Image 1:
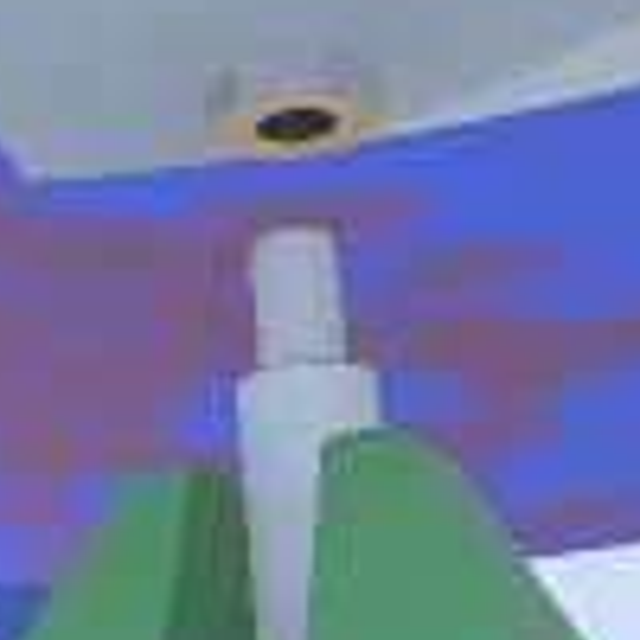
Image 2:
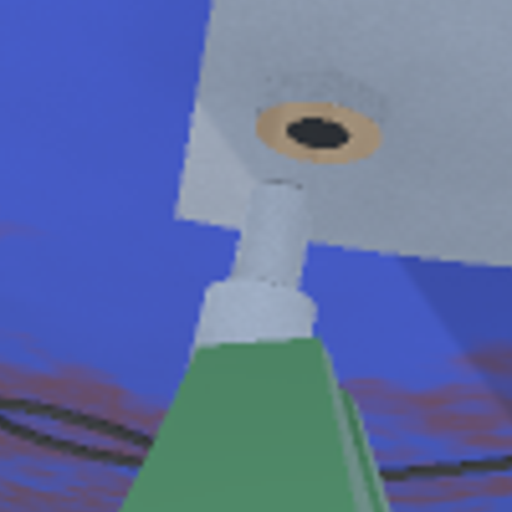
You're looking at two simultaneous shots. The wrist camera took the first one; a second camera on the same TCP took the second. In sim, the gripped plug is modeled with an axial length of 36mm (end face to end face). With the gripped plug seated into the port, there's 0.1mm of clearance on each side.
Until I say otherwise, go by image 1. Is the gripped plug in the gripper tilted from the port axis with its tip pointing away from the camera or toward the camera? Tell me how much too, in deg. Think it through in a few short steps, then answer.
If it were straight, the gripped plug would be seen about 69° from end-on
It's seen about 70° from end-on
Its back end leans 70 - 69 = 1° away from the camera, so its tip points toward the camera
Answer: Toward, 1°

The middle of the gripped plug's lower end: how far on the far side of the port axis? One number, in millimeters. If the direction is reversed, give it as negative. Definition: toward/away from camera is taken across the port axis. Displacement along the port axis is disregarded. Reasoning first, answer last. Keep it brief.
Image 1: tip at [291, 234], port at [297, 125]
Image 2: tip at [283, 190], port at [318, 133]
Let g be the gap along the axis, d the offset away from image 1's camera, and s the offset to the right in image 1
s ≈ -1.2 mm
In image 1 it looks 7.7 mm out along the axis: 0.9 g + 0.43 d = 7.7
In image 2 it looks -2.2 mm across the axis (right is positive): -0.98 d - 0.21 s = -2.2
Solving: g = 7.4 mm, d = 2.5 mm
Answer: +2.5

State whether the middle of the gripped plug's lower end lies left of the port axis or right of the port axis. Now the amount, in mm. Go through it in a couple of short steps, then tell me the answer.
Tip at [291, 234], port at [297, 125]
Gap along the axis ≈ 7.4 mm
Pushed straight in, it lands at [281, 141]
Its miss has a component of 17.1 px left
Scale that way ≈ 14.38 px/mm
Offset = 17.1 / 14.38 = 1.2 mm
Answer: Left, 1.2 mm

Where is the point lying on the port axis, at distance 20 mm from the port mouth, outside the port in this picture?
[326, 391]

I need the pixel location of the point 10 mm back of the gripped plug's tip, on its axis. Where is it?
[304, 367]

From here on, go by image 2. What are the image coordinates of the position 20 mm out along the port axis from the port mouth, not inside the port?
[287, 329]

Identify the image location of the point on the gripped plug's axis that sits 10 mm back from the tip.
[263, 290]

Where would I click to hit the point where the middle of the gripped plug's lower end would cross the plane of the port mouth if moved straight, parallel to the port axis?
[295, 121]

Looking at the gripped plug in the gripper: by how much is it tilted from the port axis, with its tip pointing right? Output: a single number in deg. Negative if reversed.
+1

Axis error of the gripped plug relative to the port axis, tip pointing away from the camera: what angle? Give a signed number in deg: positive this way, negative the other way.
+1

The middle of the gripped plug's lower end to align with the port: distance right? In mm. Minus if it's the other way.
+2.2
